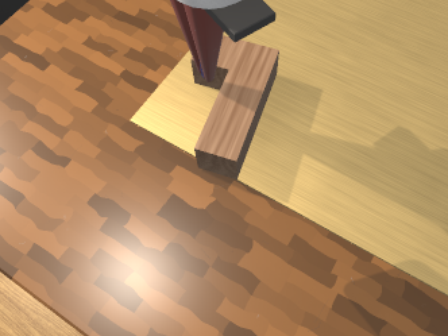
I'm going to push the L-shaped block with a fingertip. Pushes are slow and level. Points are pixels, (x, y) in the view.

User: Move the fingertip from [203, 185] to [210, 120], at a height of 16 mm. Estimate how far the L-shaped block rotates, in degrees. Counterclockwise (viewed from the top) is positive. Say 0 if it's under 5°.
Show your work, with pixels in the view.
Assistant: In the view, it goes mostly up.
The center of mass is at [234, 96].
The push's line passes left of the center of mass.
Pushing up, left of the center of mass, turns it clockwise.
Answer: -14
